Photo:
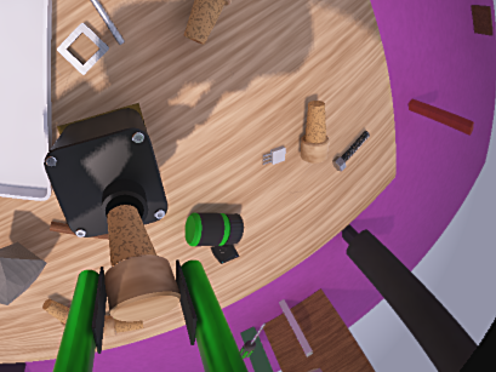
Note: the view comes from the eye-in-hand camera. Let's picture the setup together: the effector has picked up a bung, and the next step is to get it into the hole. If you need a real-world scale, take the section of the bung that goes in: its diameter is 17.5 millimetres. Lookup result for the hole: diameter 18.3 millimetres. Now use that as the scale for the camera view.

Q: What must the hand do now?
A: Tilt the bung's tail end 9 degrees left and 17 degrees towards the camera, pivoting on its tip. Shift the bung 1.0 mm right and 3.2 mm away from the camera. Then slide it straight in.
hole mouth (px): (124, 211)
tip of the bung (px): (122, 215)
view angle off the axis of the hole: 32 degrees
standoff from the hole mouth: 8.6 mm
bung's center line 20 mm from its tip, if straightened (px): (123, 243)
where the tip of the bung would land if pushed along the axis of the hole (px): (122, 205)
